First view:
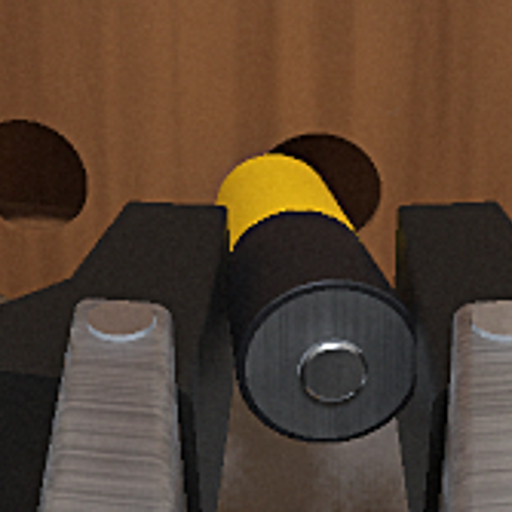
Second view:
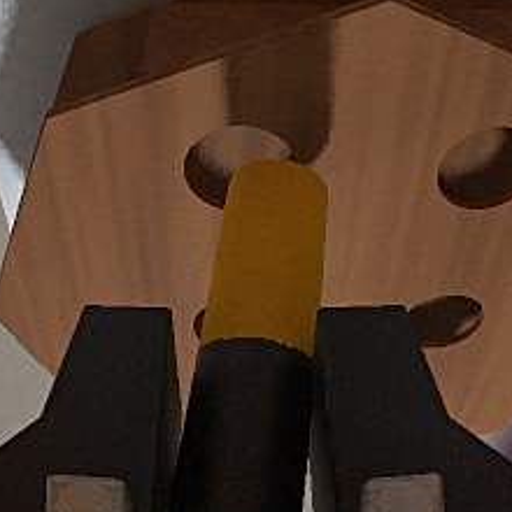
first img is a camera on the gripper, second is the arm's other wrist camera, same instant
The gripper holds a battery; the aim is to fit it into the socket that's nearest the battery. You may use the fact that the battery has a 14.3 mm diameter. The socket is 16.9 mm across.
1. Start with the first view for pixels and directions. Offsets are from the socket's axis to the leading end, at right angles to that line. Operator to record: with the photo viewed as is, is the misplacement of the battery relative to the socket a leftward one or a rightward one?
Leftward

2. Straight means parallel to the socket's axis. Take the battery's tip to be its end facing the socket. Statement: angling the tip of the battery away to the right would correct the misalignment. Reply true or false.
true

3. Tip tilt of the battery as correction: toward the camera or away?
As correction, the tip should be tilted 8° toward the camera.

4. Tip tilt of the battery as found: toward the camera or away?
As found, the tip is tilted 8° away from the camera.
